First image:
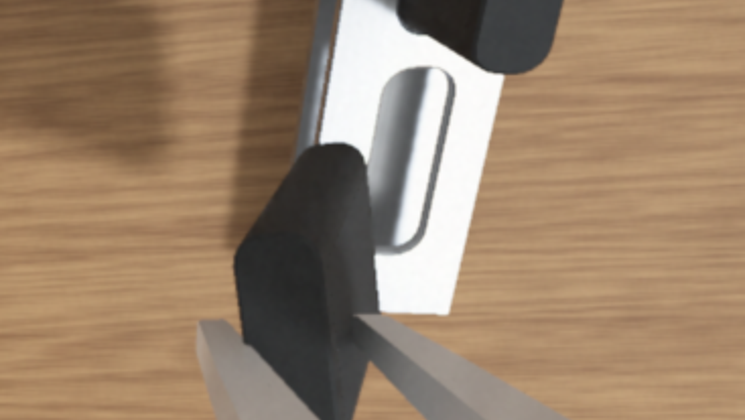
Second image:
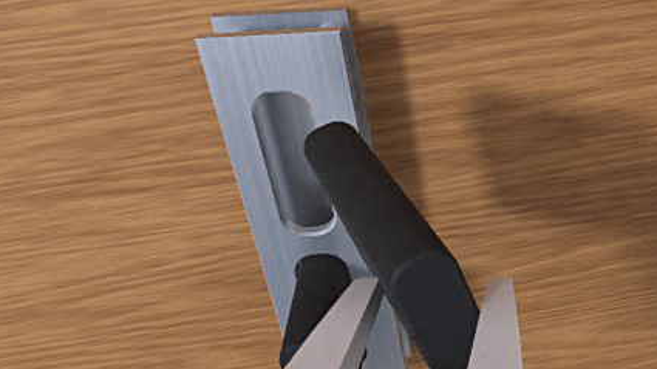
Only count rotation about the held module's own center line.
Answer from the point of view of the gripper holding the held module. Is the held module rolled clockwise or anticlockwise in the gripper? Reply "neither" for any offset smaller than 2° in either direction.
anticlockwise
